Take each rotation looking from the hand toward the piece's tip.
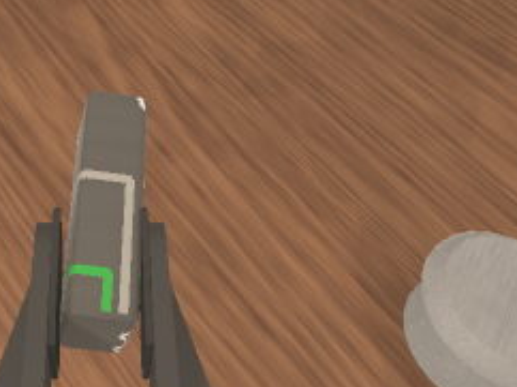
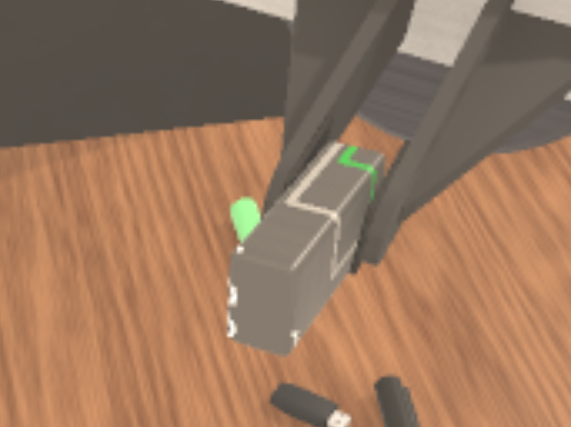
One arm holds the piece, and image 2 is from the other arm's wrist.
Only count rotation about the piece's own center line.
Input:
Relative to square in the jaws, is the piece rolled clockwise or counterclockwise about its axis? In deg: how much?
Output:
8° clockwise
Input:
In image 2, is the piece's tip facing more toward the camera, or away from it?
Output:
toward
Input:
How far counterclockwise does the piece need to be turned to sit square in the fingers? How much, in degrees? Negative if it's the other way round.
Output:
8
